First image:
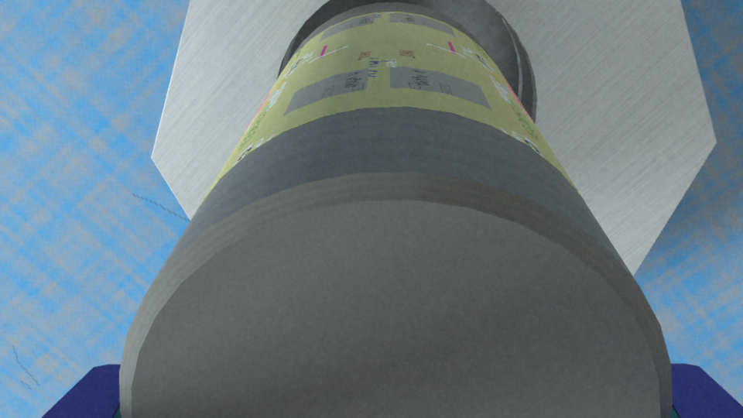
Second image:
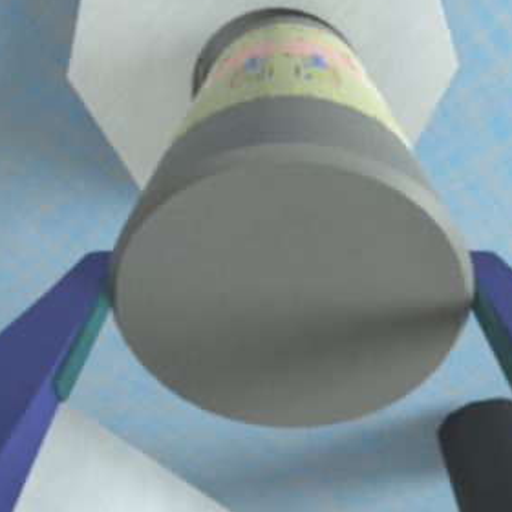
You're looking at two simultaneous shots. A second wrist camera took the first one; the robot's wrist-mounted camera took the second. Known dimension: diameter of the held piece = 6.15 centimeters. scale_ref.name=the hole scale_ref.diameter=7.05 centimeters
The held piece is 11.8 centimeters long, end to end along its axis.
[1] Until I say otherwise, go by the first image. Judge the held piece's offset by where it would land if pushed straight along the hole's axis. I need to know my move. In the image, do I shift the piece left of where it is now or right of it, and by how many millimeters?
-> Right of it, 4.0 mm
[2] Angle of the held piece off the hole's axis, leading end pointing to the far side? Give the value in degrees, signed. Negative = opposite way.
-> 0.0
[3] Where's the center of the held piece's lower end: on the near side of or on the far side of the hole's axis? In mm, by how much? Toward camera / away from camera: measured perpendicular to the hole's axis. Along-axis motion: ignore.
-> 1.3 mm to the far side
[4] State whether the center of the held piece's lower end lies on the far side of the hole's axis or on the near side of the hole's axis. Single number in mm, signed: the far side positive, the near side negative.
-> 1.3
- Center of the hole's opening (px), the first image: x=404, y=113
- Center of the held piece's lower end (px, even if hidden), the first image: x=390, y=119
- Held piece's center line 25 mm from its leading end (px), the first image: x=390, y=150
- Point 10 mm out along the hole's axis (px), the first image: x=405, y=124
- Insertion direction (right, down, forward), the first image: [0.02, -0.42, 0.91]
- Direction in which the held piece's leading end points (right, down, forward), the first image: [0.02, -0.42, 0.91]
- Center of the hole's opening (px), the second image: x=277, y=97
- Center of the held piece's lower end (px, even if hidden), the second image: x=287, y=93
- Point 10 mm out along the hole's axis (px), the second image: x=276, y=105
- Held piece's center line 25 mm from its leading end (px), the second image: x=287, y=115
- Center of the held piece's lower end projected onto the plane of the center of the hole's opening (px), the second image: x=287, y=93
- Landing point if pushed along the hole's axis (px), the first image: x=390, y=118
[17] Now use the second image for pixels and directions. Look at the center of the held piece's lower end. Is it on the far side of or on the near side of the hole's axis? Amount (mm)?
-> 1.7 mm to the near side
